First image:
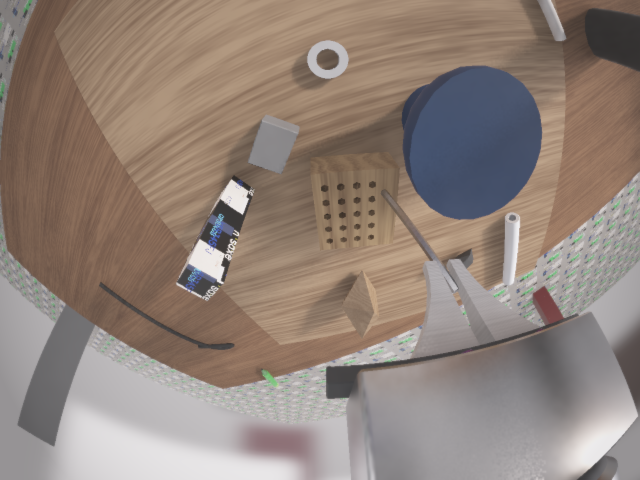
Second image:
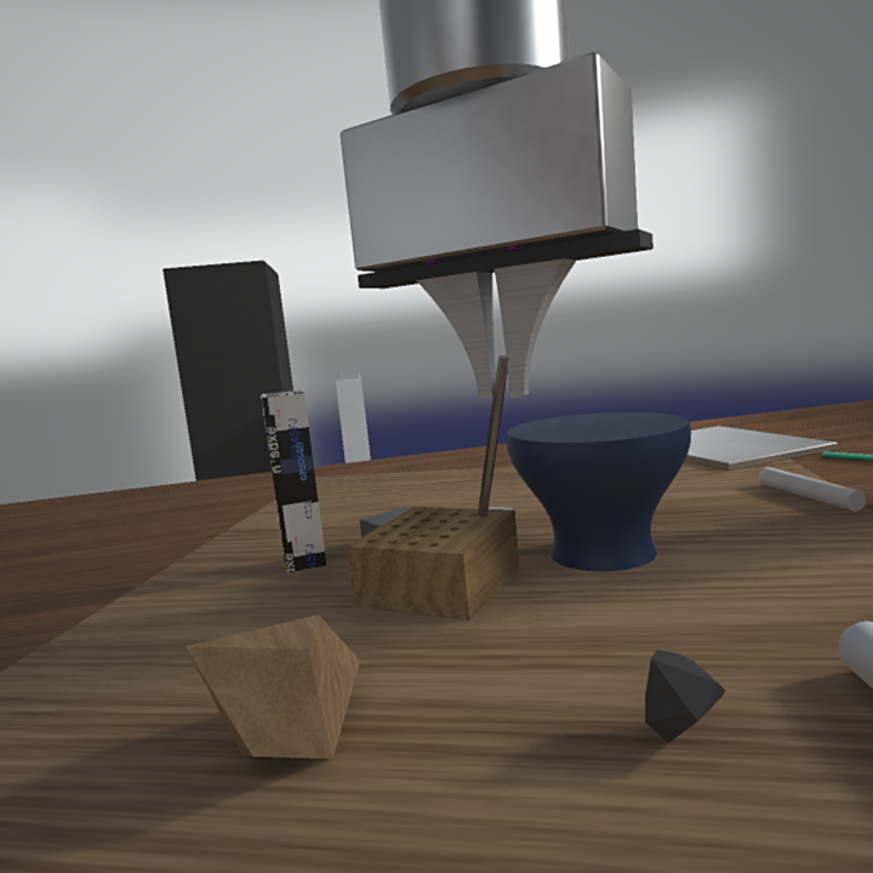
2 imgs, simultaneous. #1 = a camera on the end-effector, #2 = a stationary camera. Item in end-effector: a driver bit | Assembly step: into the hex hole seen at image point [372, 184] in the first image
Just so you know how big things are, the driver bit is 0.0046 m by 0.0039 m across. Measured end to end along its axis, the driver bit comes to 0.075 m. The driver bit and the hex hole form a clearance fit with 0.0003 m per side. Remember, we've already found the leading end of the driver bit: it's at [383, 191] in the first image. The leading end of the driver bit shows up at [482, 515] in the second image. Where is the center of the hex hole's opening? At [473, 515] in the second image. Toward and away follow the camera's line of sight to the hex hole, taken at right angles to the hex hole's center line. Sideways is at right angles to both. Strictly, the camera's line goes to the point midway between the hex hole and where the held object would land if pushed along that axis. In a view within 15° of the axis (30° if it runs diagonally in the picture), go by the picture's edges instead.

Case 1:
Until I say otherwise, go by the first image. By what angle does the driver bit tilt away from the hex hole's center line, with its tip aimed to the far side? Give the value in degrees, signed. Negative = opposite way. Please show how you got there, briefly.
Tip at [383, 191]
50 mm back along its center line: [429, 252]
If it were straight, that would be at [407, 245]
The difference has a component of 19.6 px to the far side
At about 1.39 px/mm, that's 19.6 / 1.39 = 14.1 mm
Its tail end leans asin(14.1 / 50) = 16° that way, so its tip points to the near side
So: -16

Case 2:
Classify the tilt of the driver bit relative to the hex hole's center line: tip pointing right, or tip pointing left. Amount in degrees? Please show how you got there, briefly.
Tip at [383, 191]
50 mm back along its center line: [429, 252]
If it were straight, that would be at [407, 245]
The difference has a component of 19.6 px right
At about 2.03 px/mm, that's 19.6 / 2.03 = 9.7 mm
Its tail end leans asin(9.7 / 50) = 11° that way, so its tip points left
So: Left, 11°

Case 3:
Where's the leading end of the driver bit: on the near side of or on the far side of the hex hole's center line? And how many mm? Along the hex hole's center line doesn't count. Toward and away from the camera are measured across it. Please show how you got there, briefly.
The first image: tip at [383, 191], hex hole at [372, 184]
The second image: tip at [482, 515], hex hole at [473, 515]
Let g be the gap along the axis, d the offset away from the first image's camera, and s the offset to the right in the first image
s ≈ 4.3 mm
In the first image it looks 6.5 mm out along the axis: 0.51 g + 0.86 d - 0.02 s = 6.5
In the second image it looks -0.3 mm out along the axis: 0.96 g - 0.28 d - 0.01 s = -0.3
Solving: g = 1.7 mm, d = 6.7 mm
So: Far side, 6.7 mm

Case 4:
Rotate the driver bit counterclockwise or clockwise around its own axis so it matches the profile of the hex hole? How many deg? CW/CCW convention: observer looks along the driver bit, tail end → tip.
Unclear from this view: somewhere between 8° clockwise and 29° counterclockwise. A closer look or another angle would help.
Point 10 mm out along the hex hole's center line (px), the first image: [375, 192]
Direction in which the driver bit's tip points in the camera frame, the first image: [-0.34, -0.71, 0.62]
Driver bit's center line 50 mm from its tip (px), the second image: [496, 413]
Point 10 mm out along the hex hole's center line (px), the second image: [471, 494]
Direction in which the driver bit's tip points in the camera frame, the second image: [-0.09, 0.90, 0.44]
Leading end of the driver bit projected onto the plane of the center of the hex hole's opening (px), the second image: [482, 518]
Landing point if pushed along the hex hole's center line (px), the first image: [382, 190]

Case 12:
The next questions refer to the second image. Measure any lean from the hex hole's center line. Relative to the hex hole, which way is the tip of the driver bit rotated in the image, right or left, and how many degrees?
Left, 11 degrees

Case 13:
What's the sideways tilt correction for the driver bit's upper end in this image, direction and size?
Left, 11°
